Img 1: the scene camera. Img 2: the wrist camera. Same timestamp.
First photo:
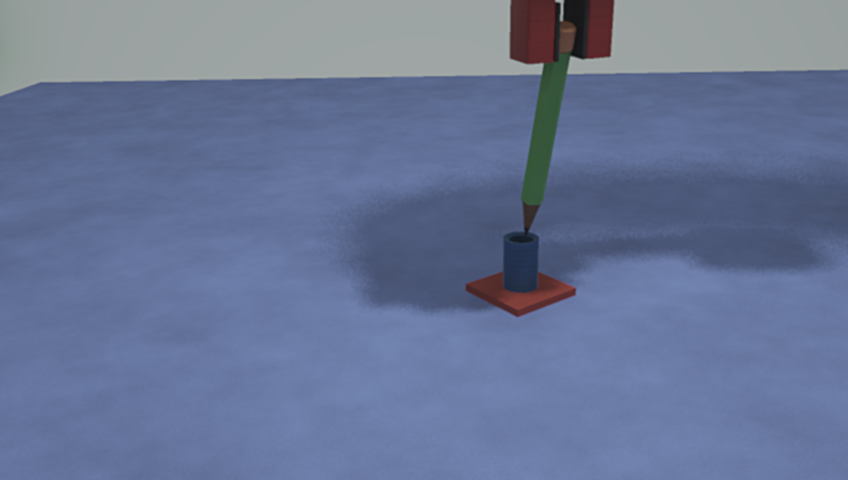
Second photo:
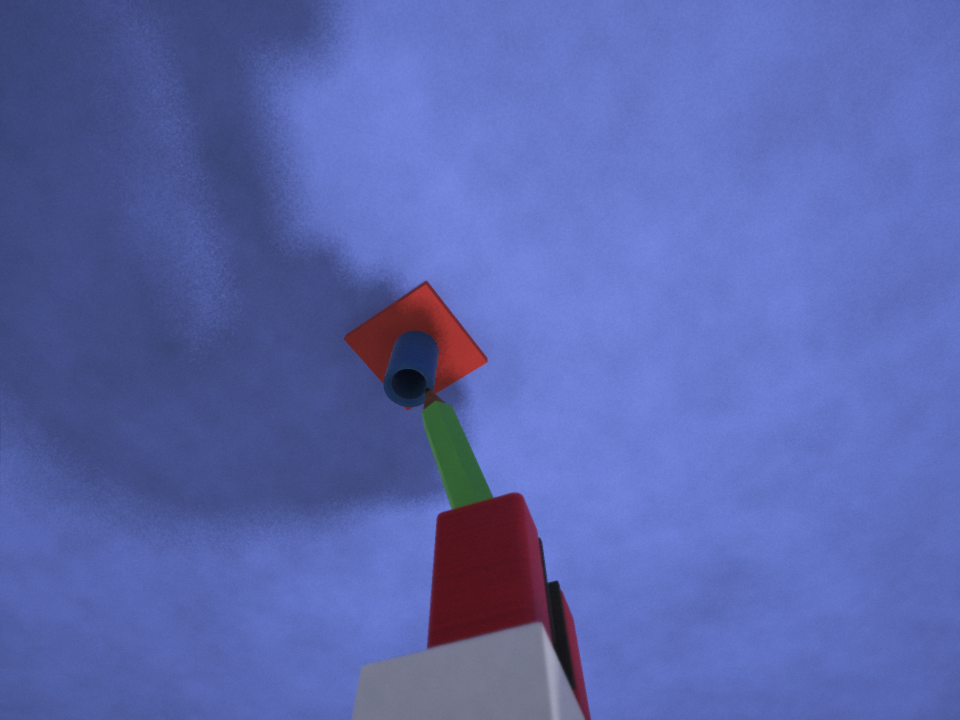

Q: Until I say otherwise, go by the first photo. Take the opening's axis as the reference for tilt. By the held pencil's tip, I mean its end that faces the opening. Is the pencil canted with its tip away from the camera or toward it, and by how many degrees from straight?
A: Tip away from the camera, 14°
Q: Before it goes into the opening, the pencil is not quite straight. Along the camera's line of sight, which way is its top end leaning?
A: Toward the camera
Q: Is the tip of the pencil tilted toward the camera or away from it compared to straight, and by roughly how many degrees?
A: Away from the camera, 14°
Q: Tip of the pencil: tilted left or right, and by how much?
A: Left by 7°
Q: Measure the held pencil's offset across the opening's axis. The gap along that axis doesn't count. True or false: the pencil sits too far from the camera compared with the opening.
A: False
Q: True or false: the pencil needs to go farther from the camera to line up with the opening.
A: True
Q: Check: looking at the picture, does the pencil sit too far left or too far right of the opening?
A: Too far right
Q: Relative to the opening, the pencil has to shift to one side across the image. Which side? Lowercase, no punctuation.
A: left
